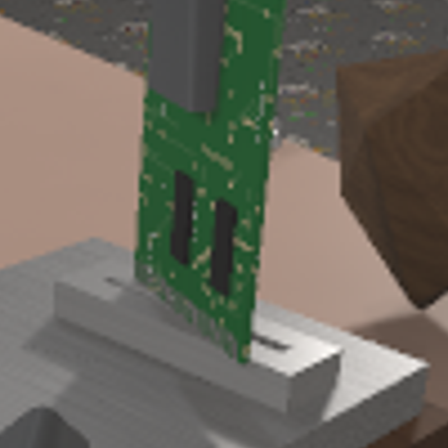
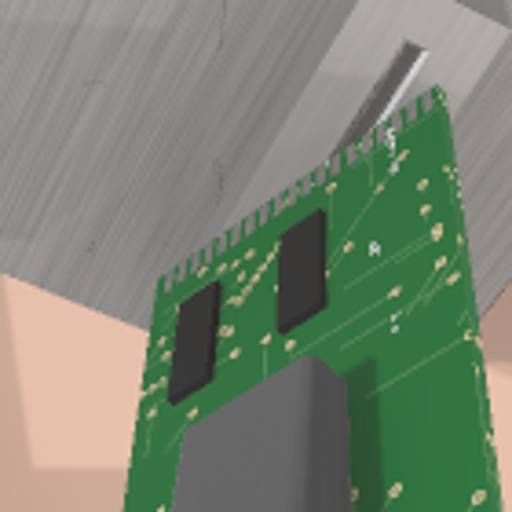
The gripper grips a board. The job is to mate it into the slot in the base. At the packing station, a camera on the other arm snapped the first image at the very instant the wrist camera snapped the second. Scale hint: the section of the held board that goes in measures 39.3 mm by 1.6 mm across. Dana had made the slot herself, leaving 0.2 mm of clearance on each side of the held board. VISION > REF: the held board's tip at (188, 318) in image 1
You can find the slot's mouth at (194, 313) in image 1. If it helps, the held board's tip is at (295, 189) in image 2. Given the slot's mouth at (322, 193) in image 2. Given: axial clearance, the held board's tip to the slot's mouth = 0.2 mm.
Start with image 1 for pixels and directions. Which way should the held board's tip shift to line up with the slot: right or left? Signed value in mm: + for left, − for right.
-1
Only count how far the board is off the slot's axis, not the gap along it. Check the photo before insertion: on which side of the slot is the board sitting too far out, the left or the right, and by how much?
The left, 1 mm
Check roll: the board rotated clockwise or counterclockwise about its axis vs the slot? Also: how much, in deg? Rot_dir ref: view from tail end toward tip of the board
22 deg clockwise
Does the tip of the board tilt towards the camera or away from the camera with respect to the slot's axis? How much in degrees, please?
0 deg
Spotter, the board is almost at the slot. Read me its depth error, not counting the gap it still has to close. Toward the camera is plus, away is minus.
+3 mm
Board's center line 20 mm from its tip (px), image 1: (196, 208)
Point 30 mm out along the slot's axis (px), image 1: (208, 146)
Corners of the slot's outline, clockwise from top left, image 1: (106, 280), (113, 278), (288, 347), (281, 351)
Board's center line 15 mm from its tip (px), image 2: (292, 274)
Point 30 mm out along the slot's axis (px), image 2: (322, 379)
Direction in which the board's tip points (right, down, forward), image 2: [0.02, -0.60, 0.80]
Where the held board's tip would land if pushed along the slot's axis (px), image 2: (295, 189)
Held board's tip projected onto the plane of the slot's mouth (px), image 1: (188, 319)
